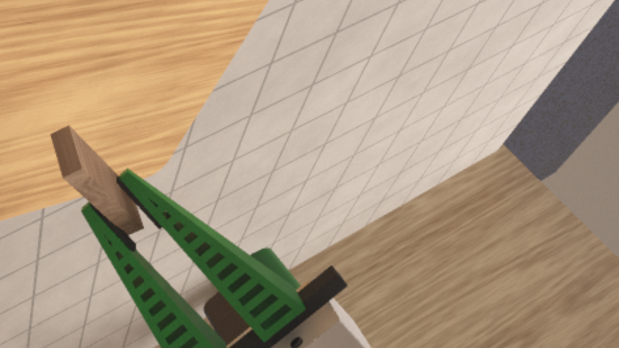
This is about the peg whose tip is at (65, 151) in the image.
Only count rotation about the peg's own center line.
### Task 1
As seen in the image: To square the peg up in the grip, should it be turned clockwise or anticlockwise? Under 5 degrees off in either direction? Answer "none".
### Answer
Anticlockwise
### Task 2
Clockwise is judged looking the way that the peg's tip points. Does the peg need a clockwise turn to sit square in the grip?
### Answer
Yes
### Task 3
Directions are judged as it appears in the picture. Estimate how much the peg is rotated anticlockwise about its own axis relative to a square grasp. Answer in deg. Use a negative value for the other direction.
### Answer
-16
